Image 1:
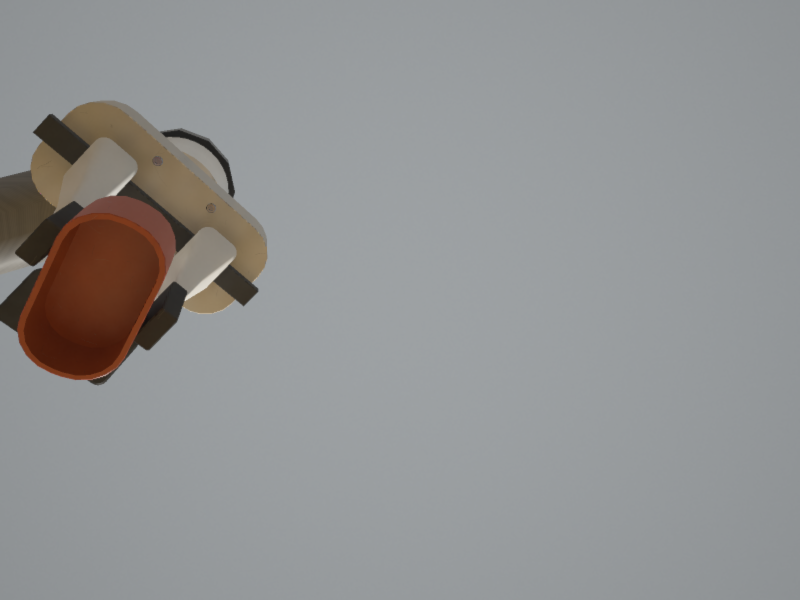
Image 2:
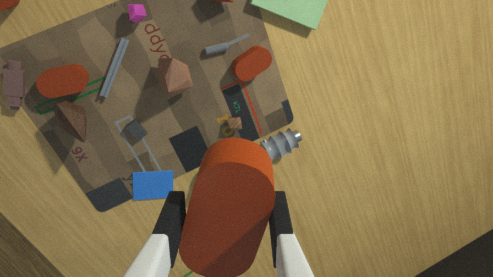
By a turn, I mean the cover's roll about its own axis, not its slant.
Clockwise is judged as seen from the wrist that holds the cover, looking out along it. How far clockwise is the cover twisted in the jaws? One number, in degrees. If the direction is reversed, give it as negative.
15
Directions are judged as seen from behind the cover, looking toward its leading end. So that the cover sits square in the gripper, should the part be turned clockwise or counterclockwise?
Counterclockwise
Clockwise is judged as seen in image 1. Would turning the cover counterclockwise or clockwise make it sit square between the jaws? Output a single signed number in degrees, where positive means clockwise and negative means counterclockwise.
15
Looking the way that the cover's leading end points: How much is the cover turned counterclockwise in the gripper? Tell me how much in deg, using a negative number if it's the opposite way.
-15
